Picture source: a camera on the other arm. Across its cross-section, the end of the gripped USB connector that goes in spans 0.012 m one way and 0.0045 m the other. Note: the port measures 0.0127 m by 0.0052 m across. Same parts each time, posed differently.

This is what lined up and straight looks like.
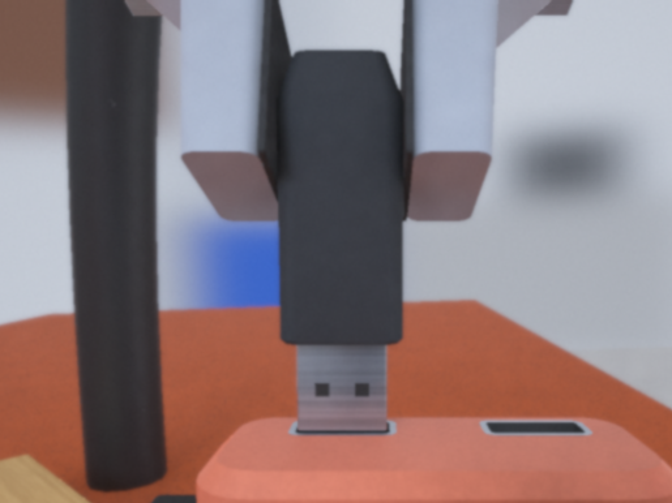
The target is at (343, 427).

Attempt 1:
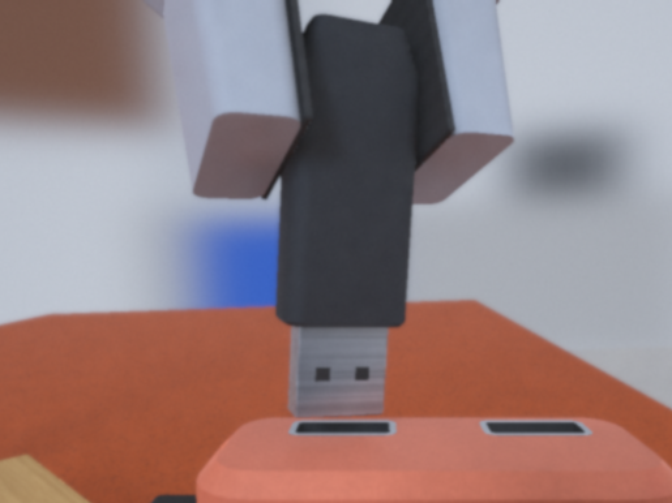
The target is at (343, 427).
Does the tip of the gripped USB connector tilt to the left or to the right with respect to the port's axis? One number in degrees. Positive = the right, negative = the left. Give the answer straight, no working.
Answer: -3
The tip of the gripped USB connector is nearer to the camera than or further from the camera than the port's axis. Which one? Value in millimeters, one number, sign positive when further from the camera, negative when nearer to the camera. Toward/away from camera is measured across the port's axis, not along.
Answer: -2.5
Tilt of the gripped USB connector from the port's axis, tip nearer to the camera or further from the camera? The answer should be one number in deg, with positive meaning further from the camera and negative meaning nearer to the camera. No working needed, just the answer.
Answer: 1
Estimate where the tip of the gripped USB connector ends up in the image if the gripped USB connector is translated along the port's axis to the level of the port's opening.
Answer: (335, 433)
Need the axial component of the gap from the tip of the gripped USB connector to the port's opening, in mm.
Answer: 2.9 mm

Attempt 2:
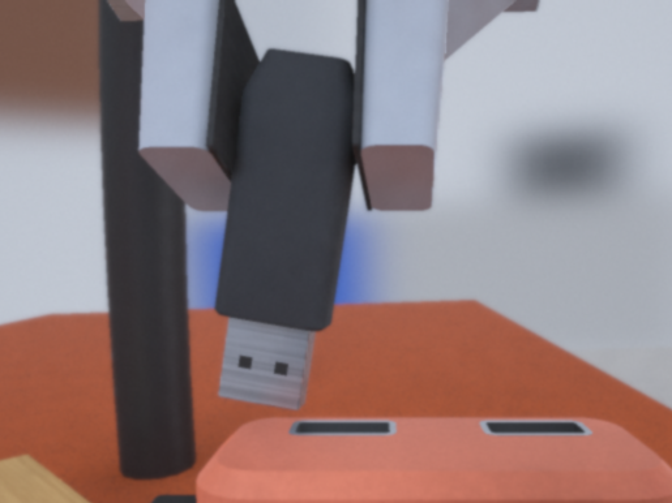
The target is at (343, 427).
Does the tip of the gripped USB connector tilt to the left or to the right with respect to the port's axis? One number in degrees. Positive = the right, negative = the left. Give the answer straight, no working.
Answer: -9
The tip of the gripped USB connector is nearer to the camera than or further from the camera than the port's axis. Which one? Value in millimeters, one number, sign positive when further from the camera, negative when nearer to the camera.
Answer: 7.9
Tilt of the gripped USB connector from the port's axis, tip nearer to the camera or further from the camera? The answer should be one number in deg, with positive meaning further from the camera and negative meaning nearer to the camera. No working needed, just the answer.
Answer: 1
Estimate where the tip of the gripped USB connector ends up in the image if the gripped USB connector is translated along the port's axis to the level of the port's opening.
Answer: (262, 415)
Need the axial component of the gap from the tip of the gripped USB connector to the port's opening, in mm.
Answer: 2.2 mm

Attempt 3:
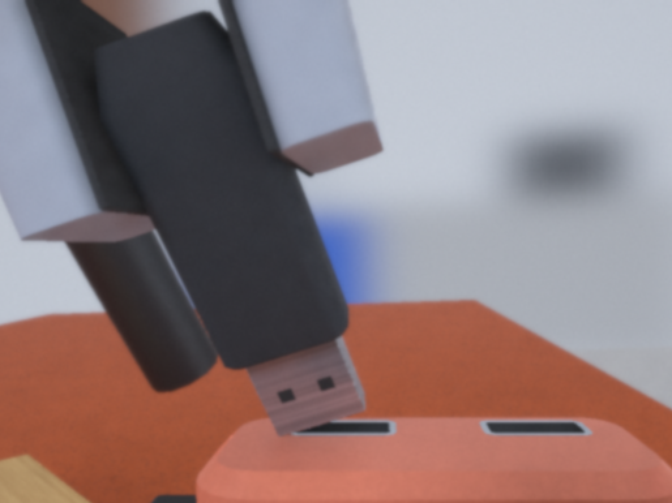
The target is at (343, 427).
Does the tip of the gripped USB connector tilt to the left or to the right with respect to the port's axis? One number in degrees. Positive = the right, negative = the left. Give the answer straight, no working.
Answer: 19
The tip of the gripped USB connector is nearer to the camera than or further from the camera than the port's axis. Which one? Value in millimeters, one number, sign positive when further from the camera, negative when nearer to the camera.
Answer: -2.7
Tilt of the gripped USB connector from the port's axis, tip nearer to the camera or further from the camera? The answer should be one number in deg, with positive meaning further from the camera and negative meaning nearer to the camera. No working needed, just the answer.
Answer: 18
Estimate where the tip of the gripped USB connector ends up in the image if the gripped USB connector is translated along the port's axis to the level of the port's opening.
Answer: (322, 434)
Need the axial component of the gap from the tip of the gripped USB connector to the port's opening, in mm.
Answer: 2.5 mm

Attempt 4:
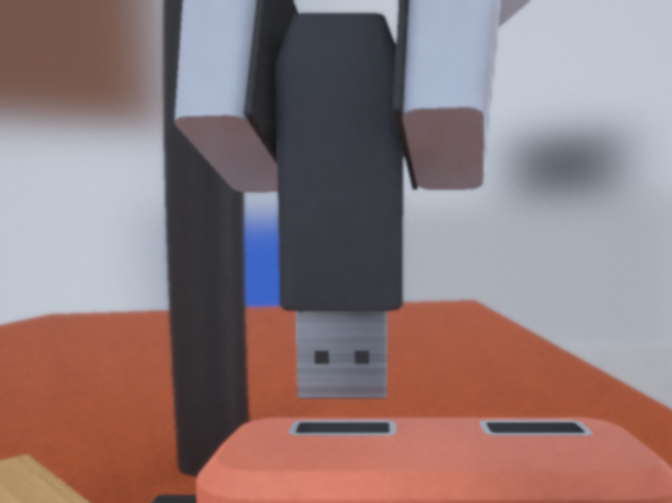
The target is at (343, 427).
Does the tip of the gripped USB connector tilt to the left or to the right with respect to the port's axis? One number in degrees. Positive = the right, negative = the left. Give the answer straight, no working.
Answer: 0
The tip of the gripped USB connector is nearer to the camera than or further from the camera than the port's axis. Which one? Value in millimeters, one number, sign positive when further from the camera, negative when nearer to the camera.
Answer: 0.0
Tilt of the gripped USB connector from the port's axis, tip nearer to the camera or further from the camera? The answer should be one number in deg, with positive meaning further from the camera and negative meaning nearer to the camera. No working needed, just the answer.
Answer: 0
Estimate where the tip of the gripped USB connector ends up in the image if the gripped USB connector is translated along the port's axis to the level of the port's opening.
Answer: (343, 427)
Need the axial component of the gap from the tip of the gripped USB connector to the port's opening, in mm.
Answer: 4.6 mm

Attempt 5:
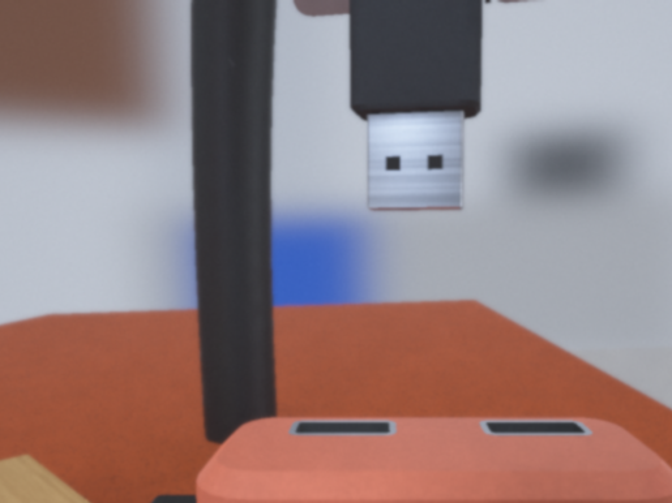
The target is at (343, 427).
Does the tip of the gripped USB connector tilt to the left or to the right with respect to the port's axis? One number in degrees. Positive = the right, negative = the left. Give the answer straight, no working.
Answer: 0
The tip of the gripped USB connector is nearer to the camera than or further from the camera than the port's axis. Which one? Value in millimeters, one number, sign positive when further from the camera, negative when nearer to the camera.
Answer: -2.3
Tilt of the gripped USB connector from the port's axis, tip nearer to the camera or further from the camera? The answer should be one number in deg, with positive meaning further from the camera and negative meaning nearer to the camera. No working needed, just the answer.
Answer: 0
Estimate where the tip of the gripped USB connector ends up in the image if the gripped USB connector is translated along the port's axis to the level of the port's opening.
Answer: (414, 432)
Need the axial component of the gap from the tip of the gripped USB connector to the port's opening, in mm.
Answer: 29.5 mm

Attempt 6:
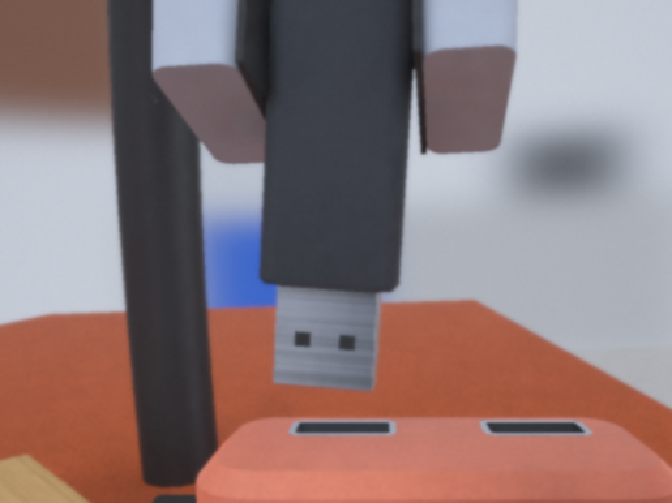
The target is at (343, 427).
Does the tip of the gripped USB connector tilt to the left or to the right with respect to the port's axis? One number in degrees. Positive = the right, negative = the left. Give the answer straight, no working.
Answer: -4
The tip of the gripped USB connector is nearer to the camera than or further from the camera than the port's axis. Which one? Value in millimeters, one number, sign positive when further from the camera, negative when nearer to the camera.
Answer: -8.9
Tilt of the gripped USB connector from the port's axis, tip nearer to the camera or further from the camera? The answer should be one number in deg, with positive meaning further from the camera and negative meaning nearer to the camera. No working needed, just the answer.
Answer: 0
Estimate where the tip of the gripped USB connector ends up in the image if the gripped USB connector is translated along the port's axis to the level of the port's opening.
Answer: (326, 449)
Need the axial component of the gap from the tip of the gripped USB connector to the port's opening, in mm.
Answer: 8.1 mm

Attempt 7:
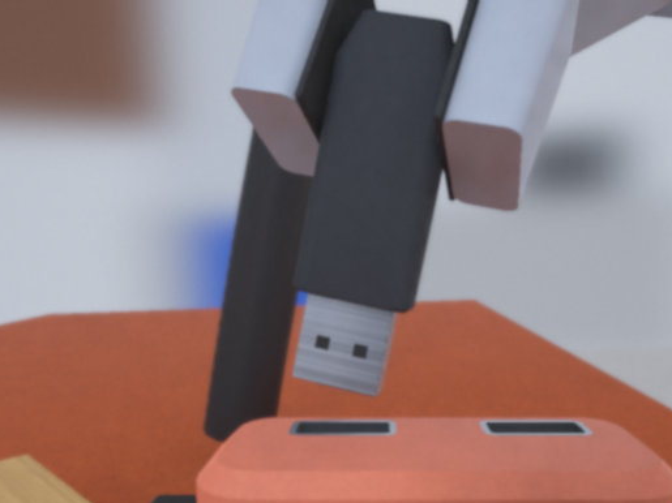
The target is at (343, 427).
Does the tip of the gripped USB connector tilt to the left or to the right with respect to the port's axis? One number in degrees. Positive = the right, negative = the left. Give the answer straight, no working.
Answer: -11
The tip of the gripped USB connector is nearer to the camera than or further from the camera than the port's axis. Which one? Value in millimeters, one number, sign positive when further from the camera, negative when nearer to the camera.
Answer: 1.5
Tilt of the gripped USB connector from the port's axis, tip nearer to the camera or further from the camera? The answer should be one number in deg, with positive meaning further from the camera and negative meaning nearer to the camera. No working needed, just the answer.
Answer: 1
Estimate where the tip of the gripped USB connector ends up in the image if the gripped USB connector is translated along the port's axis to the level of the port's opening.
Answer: (337, 424)
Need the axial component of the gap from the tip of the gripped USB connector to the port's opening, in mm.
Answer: 5.7 mm
